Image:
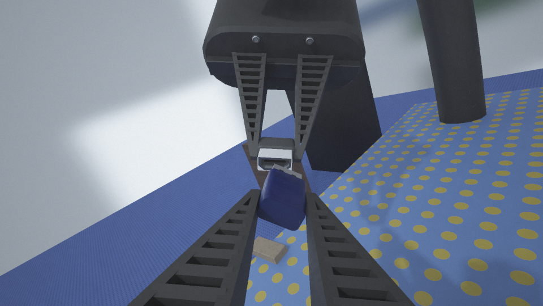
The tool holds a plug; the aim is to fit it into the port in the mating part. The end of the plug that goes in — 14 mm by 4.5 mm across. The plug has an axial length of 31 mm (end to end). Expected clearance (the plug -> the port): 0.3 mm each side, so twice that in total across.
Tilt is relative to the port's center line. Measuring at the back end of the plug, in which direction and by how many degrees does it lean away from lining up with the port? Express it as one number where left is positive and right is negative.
+3°

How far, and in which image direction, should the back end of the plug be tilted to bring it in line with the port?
3° to the right

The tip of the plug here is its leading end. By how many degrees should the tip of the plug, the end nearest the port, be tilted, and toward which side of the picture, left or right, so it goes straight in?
3° to the left

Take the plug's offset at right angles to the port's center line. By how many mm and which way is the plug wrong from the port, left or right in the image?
6.0 mm right

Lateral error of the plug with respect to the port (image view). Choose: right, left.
Right

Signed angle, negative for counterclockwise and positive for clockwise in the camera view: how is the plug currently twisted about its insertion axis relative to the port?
20°
